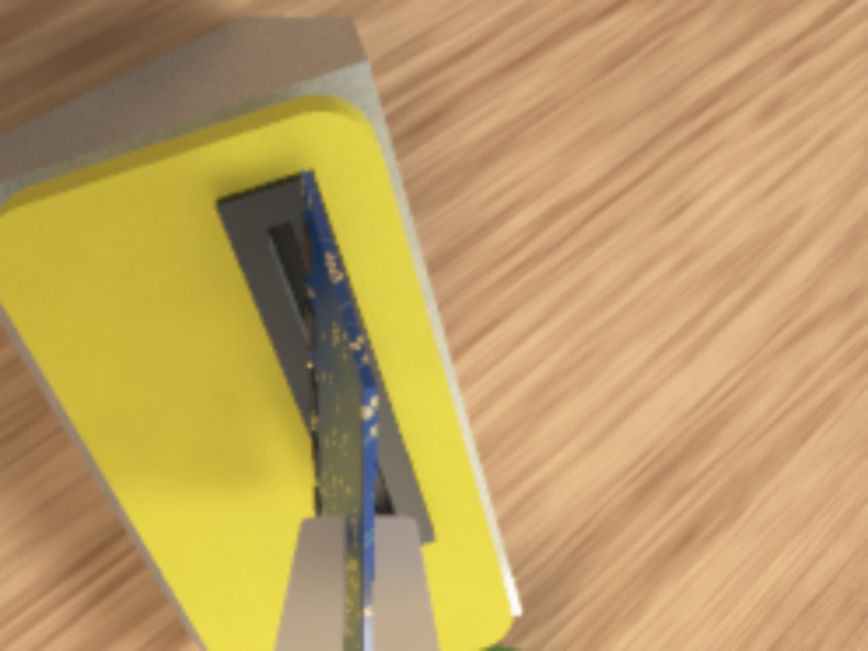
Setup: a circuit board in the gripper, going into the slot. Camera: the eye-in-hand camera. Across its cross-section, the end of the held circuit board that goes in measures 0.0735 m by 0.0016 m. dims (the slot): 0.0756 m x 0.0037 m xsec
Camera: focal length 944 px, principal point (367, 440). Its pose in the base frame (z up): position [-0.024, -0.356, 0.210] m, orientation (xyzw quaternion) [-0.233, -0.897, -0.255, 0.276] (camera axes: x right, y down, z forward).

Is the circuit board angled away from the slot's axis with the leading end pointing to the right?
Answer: No
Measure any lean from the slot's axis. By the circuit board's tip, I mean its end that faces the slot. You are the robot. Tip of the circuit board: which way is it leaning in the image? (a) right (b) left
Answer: b
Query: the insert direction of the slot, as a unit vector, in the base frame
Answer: [-0.56, 0.00, -0.83]
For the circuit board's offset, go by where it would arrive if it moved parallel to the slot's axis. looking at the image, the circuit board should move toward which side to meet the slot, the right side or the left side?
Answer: the right side
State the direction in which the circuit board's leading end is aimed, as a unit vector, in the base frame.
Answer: [-0.51, -0.05, -0.86]
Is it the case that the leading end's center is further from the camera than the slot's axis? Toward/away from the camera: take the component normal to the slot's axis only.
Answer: No
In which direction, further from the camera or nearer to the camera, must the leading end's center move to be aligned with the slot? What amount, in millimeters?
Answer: Further, 12.0 mm
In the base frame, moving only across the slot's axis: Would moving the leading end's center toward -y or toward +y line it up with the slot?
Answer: +y
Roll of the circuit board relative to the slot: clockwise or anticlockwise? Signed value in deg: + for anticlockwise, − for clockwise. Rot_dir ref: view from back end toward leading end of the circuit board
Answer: -16
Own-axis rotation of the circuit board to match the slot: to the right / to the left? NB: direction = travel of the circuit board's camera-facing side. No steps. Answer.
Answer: Left
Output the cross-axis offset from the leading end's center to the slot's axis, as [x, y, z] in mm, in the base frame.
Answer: [-1.7, 12.6, 1.1]
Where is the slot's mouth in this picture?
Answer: (340, 396)
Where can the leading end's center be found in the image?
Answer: (312, 356)
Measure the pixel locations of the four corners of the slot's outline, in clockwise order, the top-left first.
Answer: (268, 231), (287, 224), (398, 527), (382, 532)
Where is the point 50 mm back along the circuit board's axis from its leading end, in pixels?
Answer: (351, 536)
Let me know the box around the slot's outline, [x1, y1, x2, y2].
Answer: [268, 224, 398, 532]
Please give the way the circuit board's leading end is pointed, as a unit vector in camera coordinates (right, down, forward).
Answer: [-0.16, -0.60, 0.78]
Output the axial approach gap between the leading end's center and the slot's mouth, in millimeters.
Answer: 3.1 mm
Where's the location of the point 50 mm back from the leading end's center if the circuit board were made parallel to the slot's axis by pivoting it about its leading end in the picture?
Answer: (330, 530)
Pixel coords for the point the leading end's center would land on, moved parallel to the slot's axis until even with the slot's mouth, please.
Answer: (311, 347)
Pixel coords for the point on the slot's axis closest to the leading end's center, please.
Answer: (341, 405)
